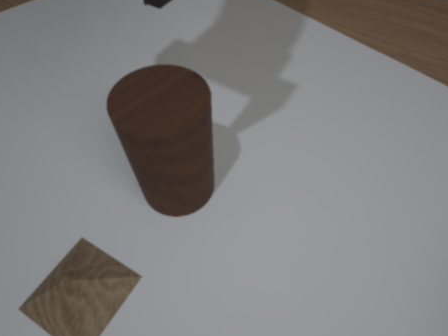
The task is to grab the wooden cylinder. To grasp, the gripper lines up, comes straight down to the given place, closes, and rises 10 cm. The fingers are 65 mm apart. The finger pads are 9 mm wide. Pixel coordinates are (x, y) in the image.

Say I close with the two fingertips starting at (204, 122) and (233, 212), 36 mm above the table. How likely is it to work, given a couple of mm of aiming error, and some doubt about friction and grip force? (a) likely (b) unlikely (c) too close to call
b
